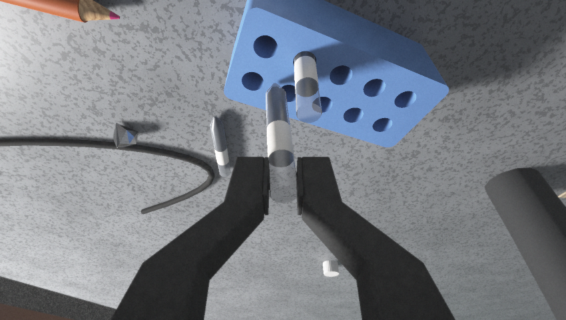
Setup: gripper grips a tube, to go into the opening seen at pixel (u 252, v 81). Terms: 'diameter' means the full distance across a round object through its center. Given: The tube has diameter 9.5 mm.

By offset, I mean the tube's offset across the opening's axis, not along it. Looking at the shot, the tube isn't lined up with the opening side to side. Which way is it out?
Right
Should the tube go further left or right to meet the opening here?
left
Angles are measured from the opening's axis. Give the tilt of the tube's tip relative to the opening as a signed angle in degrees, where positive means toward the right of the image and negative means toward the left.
-4°
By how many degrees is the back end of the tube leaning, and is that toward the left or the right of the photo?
4°, toward the right.
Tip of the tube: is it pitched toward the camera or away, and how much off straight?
Away, 3°
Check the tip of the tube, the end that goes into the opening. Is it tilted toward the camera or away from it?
Away from it
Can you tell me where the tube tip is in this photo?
[275, 84]
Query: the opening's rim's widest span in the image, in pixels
22 px
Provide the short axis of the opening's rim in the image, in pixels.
18 px
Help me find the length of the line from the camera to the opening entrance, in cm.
14.3 cm
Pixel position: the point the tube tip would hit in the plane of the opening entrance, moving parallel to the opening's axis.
[275, 83]
